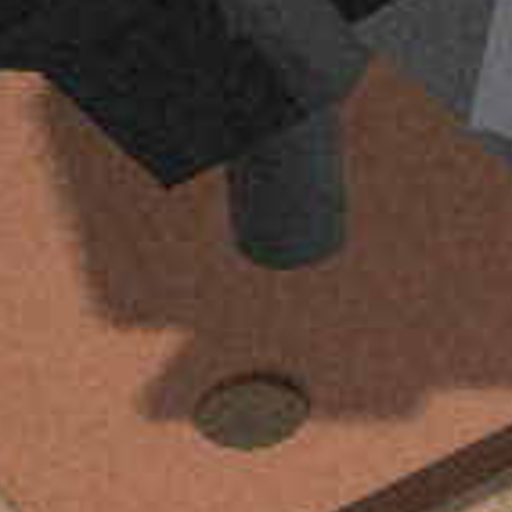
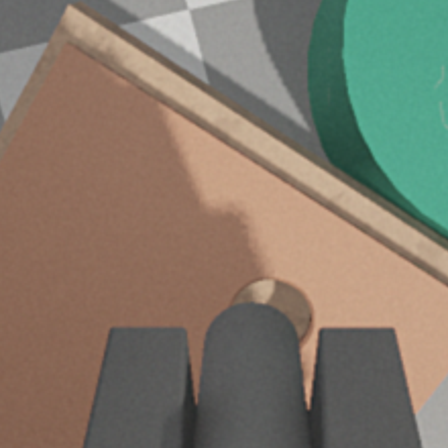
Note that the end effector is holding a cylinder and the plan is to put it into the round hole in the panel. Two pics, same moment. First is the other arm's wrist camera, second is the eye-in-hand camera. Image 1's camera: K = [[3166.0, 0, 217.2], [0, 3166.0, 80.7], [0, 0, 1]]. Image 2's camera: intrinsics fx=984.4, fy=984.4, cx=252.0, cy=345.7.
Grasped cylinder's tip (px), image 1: [290, 230]
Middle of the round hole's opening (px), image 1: [250, 406]
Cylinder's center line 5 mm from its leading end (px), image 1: [286, 186]
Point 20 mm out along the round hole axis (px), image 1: [230, 236]
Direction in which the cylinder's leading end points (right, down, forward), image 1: [0.09, 0.78, 0.62]
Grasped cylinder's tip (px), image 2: [251, 347]
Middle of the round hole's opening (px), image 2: [270, 319]
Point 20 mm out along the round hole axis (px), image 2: [273, 386]
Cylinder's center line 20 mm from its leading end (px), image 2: [252, 436]
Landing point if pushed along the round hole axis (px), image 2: [251, 284]
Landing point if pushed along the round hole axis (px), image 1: [308, 401]

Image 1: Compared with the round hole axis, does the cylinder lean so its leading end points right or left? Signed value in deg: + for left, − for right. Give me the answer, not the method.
0

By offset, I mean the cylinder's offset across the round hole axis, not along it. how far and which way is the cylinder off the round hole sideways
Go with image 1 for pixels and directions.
5 mm right

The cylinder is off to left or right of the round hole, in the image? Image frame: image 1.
Right

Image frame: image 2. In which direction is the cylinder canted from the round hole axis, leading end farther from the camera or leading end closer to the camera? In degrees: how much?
0°
